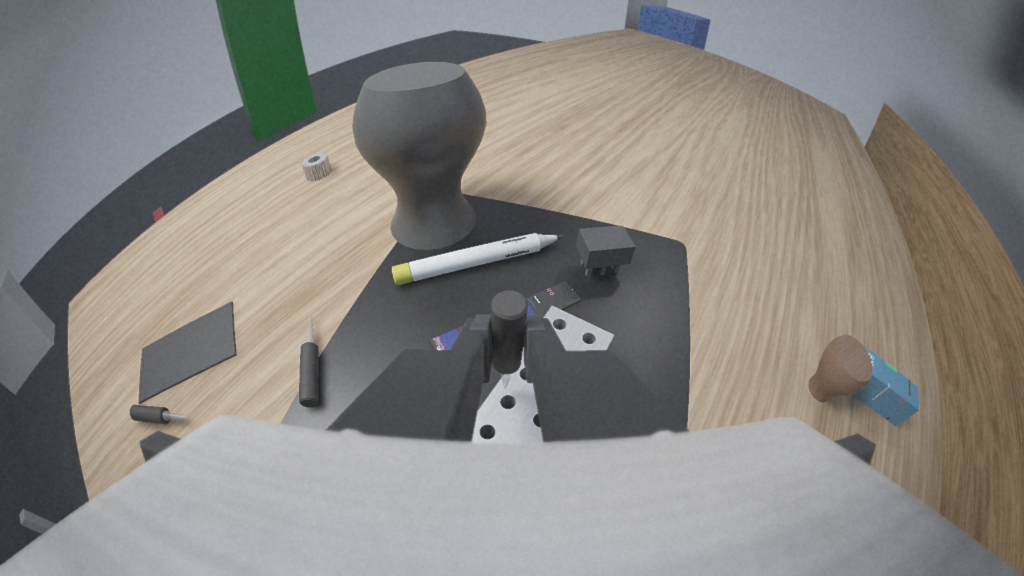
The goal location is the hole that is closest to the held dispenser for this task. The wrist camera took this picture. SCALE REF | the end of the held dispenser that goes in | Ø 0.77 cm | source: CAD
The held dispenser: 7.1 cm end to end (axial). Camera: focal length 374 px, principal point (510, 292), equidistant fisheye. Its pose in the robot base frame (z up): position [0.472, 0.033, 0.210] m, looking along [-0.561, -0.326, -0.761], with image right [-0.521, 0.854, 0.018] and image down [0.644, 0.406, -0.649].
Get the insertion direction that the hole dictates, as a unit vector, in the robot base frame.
[0.00, 0.00, -1.00]

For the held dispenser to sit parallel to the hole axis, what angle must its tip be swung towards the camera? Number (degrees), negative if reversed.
+1

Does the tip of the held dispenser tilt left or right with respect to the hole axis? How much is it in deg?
left, 1 degree

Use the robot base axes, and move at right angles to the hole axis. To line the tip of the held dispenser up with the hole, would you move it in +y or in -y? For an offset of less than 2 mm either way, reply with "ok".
+y

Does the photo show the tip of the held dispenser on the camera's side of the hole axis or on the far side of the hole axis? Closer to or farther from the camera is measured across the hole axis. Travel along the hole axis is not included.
far side

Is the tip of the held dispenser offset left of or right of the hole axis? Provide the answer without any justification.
left

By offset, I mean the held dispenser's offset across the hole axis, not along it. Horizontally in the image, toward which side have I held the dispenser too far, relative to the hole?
The left.

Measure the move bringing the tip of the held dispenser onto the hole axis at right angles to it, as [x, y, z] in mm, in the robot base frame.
[4.3, 4.3, 0.0]
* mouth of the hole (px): (508, 402)
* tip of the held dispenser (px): (505, 387)
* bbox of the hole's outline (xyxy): [500, 395, 515, 409]
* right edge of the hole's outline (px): (515, 402)
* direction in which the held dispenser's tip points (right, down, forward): [-0.03, 0.63, 0.77]
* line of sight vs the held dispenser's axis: 25 degrees
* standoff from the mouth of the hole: 5.3 mm
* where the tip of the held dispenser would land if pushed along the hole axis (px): (505, 391)
